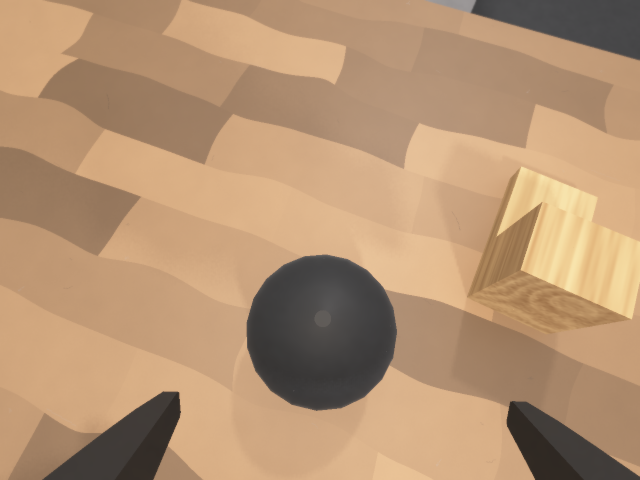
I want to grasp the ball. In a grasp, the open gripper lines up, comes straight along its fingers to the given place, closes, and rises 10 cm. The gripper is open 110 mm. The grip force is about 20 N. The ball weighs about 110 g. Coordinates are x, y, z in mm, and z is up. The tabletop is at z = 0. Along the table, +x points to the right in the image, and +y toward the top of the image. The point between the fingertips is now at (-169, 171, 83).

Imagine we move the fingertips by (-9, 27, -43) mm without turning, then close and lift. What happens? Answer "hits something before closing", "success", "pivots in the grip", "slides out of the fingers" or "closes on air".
success

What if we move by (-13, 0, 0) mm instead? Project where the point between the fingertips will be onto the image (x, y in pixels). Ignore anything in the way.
(304, 407)

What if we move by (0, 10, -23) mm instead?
(339, 375)
